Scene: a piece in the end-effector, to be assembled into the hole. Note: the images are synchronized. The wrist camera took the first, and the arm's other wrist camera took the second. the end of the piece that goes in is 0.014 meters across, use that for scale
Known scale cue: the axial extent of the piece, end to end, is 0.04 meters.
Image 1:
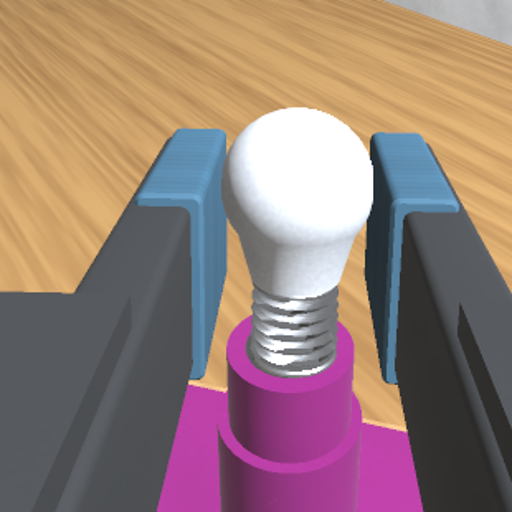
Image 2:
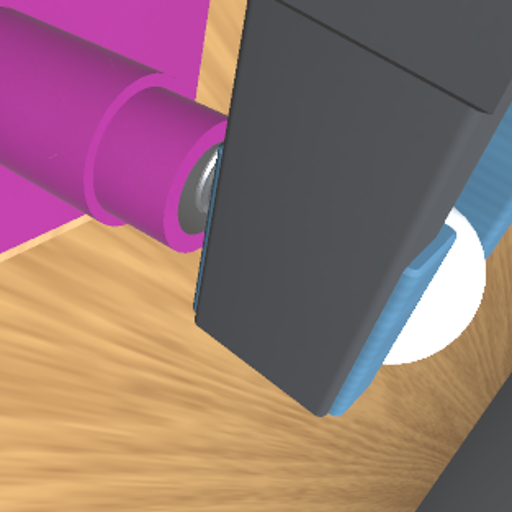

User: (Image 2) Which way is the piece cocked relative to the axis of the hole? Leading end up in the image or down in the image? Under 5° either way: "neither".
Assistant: up

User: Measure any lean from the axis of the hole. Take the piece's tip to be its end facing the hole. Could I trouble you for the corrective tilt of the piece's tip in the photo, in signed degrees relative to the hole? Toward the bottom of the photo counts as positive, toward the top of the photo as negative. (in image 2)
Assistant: +7°

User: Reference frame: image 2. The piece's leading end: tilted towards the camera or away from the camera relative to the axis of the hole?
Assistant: towards

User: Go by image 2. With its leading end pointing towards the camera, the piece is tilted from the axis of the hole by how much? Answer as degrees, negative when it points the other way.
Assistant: 6

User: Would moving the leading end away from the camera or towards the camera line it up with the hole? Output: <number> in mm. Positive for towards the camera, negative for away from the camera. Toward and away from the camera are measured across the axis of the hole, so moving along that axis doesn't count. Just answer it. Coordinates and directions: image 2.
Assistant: -4.6

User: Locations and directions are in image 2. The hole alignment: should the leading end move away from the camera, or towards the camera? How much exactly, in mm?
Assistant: 4.6 mm away
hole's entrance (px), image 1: (290, 346)
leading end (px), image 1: (293, 355)
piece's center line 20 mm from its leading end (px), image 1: (296, 239)
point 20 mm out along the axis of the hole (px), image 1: (291, 245)
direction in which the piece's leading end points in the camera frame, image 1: [-0.02, 0.97, 0.25]
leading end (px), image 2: (223, 168)
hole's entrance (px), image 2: (210, 189)
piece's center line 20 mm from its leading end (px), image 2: (334, 242)
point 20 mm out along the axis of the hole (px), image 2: (318, 243)
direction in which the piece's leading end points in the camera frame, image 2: [-0.72, -0.61, 0.34]
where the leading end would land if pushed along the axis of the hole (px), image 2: (207, 160)
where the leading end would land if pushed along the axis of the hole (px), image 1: (293, 370)

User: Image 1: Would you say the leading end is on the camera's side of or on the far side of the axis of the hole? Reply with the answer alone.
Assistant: camera's side
